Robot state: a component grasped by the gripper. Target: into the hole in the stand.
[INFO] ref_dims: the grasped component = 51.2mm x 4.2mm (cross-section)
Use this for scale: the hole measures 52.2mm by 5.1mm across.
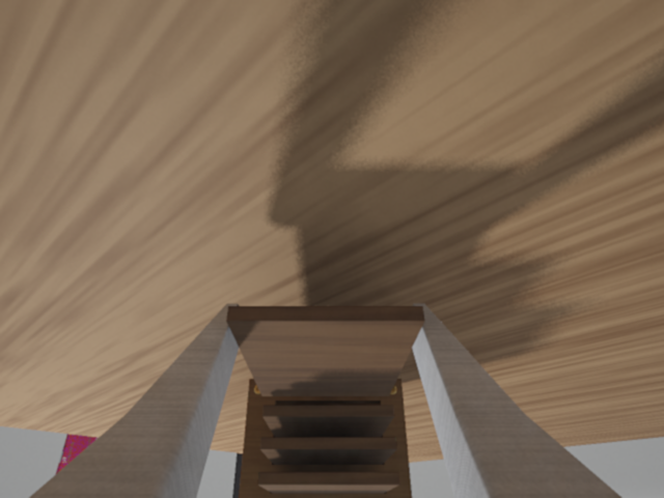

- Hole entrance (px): [327, 406]
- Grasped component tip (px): [325, 391]
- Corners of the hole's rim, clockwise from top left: [275, 400], [380, 400], [381, 411], [274, 411]
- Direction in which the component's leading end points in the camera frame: [0.00, 0.54, 0.84]
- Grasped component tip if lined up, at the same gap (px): [328, 382]
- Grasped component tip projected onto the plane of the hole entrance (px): [325, 413]
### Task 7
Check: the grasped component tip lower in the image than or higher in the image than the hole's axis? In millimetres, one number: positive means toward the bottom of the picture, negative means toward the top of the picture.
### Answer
3.4
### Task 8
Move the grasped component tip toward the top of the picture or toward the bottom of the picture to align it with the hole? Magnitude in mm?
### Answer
Up, 3.4 mm
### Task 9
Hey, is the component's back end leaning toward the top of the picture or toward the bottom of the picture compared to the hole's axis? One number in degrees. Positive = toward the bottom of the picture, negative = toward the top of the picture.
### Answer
-0.6
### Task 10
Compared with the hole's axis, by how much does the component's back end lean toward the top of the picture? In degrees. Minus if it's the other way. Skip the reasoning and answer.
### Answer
0.6
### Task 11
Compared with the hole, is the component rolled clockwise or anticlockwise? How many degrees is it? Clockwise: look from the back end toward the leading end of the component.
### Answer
0.0°
